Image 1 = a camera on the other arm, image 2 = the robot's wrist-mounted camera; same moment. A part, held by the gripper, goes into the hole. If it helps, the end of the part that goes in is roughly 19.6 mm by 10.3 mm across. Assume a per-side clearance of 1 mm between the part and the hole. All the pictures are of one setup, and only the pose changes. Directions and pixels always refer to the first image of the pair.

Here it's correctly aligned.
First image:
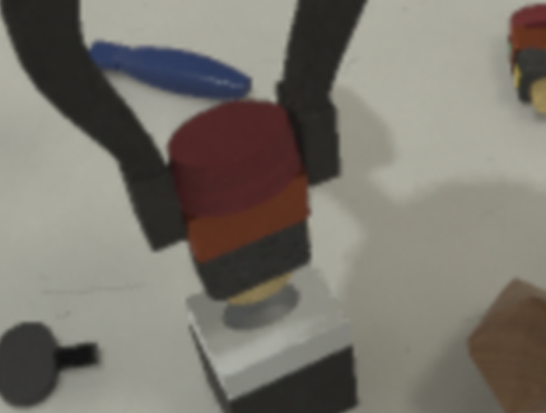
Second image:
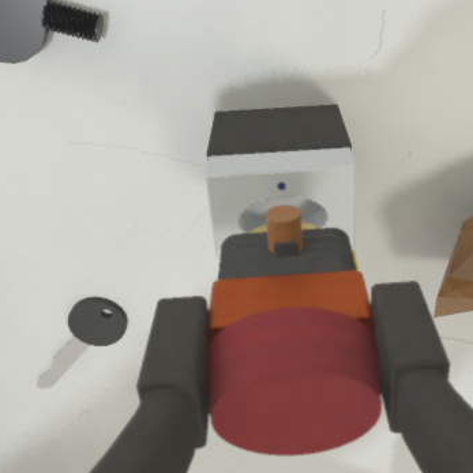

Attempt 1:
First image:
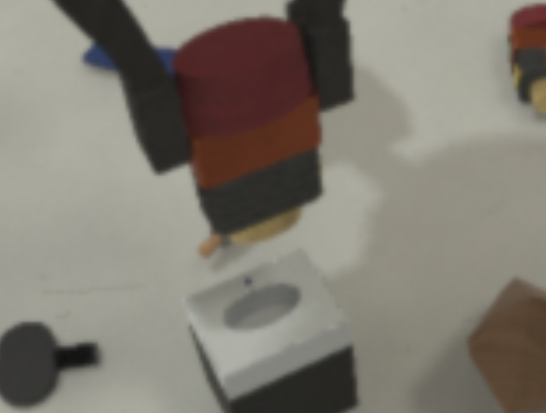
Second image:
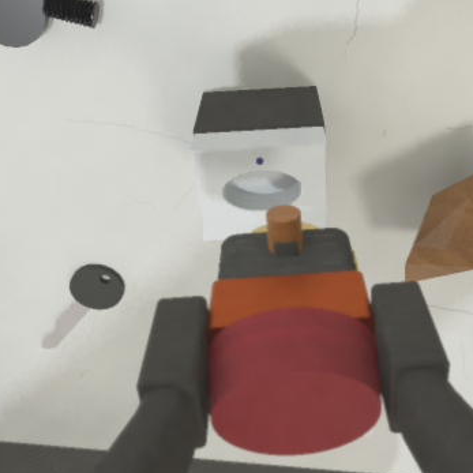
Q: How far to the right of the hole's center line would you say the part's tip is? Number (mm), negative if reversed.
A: +4.8

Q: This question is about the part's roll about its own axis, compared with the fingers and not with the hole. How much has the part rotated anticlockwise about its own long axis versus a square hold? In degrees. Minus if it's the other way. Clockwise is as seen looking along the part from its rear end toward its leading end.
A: 0

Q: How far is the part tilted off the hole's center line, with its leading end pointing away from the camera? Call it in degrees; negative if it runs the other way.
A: -2

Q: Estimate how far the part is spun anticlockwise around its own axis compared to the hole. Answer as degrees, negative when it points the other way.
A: 0

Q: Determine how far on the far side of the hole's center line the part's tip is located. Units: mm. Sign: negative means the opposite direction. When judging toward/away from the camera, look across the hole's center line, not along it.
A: +3.3

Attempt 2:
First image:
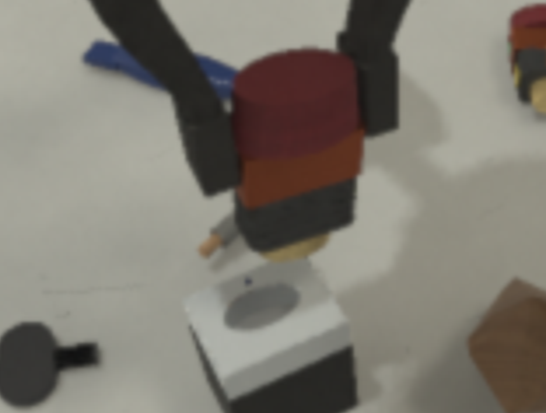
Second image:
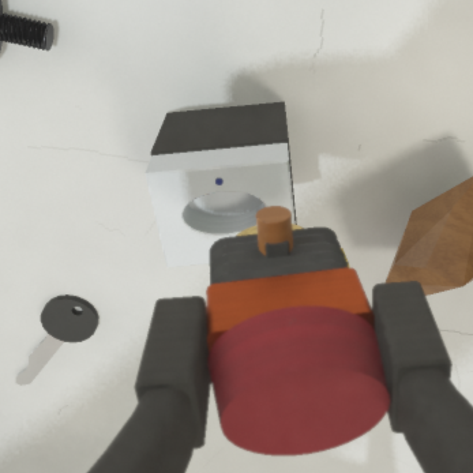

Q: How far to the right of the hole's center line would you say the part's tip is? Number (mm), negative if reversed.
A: +11.1

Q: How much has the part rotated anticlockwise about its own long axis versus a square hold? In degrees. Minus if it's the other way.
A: 0

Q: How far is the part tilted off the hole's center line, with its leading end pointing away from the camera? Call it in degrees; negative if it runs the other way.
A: -2

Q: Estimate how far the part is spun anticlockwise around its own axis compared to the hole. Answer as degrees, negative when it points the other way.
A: -2

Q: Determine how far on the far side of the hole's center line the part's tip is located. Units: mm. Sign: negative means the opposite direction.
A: +4.2

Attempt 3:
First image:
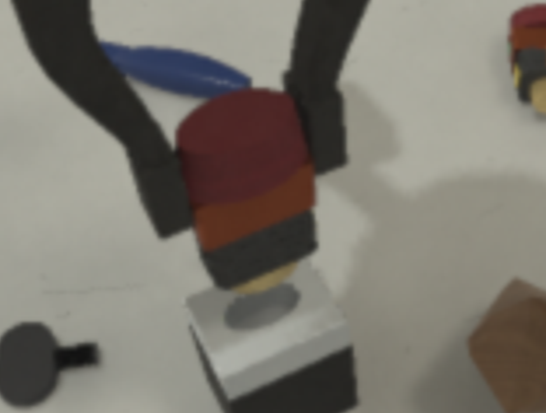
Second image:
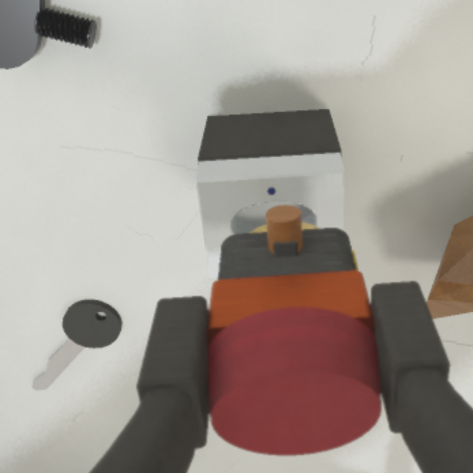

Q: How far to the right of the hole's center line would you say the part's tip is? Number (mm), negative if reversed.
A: +2.0

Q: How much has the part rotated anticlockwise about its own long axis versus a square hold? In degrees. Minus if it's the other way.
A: 0

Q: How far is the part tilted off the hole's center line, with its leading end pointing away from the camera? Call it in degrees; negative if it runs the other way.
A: 0

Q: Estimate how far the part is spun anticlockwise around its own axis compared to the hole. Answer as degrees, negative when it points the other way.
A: 0

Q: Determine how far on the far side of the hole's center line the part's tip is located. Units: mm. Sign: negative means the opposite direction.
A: +2.2

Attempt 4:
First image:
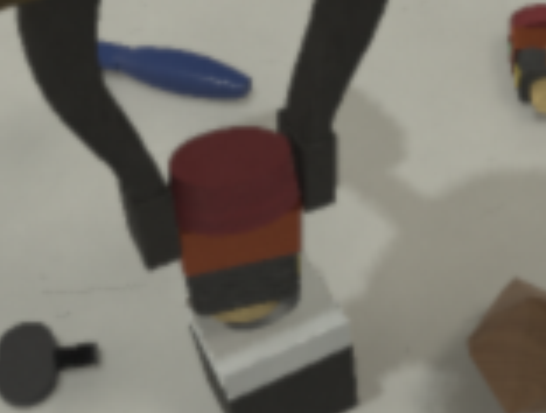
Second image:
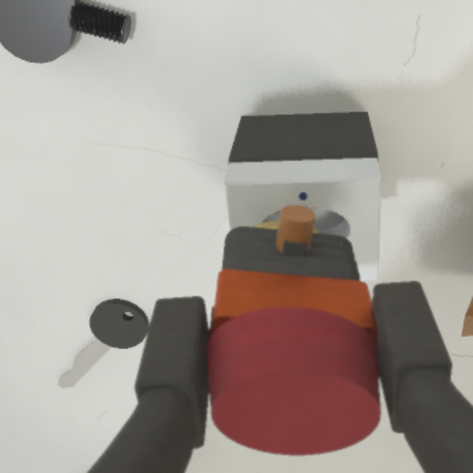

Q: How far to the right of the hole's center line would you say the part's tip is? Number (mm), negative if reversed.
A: -4.3

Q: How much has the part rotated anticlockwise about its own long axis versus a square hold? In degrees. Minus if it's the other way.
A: -11

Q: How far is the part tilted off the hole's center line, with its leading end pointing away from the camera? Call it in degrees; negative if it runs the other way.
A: -1

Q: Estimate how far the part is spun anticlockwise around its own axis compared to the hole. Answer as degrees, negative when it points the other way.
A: -11

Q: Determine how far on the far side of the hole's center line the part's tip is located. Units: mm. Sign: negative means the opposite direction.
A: -1.3
